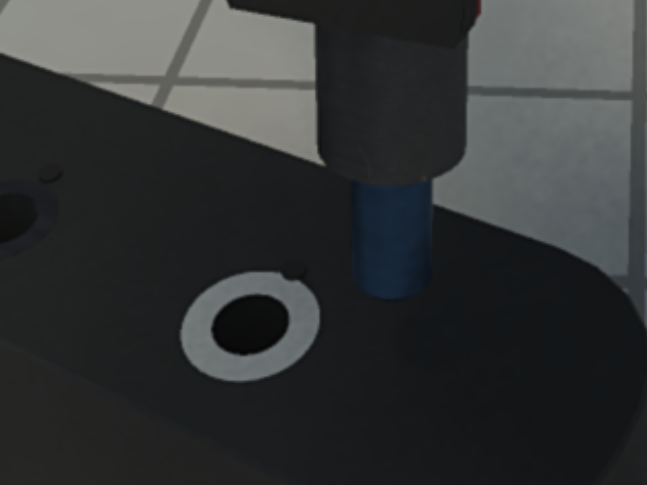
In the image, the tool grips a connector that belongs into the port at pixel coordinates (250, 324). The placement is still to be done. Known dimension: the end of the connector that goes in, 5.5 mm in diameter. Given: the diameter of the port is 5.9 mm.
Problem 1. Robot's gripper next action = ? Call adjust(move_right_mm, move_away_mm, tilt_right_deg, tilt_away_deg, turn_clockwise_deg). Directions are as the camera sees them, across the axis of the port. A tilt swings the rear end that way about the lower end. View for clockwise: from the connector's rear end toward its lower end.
adjust(-10.4, 5.8, -7, -10, 0)

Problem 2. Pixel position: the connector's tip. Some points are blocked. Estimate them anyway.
(391, 284)

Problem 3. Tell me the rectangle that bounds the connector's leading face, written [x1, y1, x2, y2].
[364, 267, 419, 301]

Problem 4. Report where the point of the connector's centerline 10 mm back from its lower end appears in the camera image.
(391, 157)

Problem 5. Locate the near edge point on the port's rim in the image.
(254, 355)

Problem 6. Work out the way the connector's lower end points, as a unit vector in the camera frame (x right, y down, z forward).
[0.00, 0.94, 0.34]

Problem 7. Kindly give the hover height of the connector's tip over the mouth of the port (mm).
7

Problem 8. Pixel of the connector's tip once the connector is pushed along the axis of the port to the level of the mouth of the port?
(401, 357)
